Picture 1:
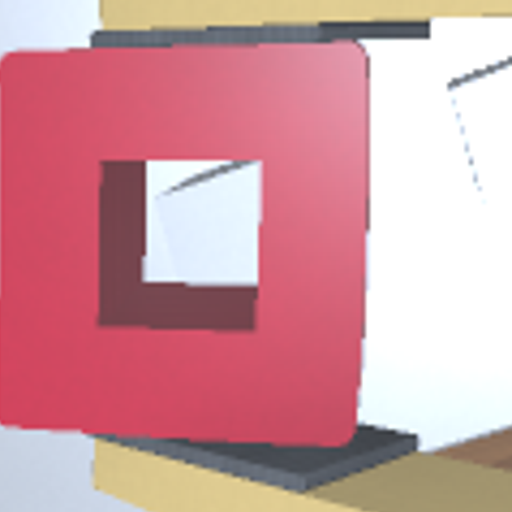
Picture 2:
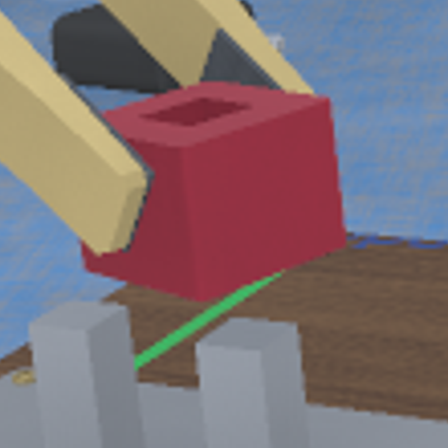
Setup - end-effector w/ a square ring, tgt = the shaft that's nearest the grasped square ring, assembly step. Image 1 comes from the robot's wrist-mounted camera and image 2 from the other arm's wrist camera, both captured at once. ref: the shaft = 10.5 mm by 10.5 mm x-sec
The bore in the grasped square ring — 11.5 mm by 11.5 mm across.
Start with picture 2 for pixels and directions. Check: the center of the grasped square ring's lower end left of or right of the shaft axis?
Left
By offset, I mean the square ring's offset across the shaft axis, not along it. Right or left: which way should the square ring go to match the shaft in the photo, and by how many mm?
Right, 3.1 mm
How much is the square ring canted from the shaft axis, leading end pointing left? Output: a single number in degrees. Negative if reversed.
-1
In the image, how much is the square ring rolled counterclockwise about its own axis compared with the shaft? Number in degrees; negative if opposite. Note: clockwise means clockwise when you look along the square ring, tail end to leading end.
-18
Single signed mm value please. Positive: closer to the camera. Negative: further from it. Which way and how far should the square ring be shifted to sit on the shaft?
-1.7
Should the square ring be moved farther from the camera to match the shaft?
Yes
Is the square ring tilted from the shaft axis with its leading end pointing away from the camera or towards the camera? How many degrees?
Towards, 1°
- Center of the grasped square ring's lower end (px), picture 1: [212, 212]
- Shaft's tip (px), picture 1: [223, 237]
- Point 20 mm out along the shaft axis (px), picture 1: [190, 268]
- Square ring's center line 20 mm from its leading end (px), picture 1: [180, 243]
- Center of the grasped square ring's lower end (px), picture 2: [215, 258]
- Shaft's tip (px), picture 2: [246, 333]
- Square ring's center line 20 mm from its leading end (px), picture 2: [196, 118]
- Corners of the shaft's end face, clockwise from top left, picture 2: [194, 343], [233, 316], [297, 323], [259, 351]
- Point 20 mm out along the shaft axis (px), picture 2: [230, 198]
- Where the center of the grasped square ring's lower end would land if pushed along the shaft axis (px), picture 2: [224, 340]
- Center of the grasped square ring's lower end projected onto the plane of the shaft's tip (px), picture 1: [230, 197]
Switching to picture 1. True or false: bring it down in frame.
True
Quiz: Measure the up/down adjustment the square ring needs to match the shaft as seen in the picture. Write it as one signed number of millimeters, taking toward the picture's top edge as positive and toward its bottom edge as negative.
-3.5 mm
